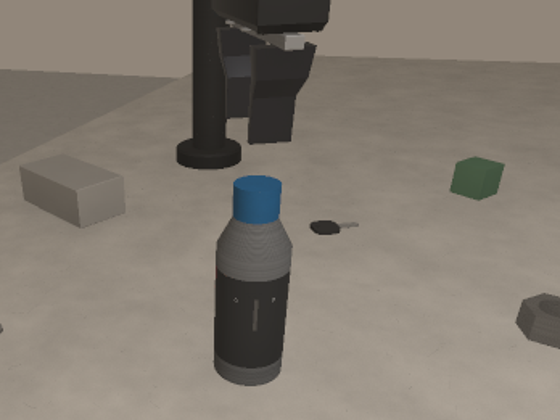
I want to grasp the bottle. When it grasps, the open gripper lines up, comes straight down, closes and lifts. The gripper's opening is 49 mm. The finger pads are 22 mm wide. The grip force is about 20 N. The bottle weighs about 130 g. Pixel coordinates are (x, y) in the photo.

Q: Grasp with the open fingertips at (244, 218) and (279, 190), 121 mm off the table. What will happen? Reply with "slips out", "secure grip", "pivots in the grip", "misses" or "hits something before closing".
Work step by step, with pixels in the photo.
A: Way in: clear.
The fingers overlap it by 12 mm from their tips.
Width at the pads: 27 mm
Once gripped, the pads press on it head-on.
Weight: about 130 g
Center of mass: (251, 293), 4 mm horizontally from the middle of where it's gripped
The pads can hold that.
Answer: secure grip
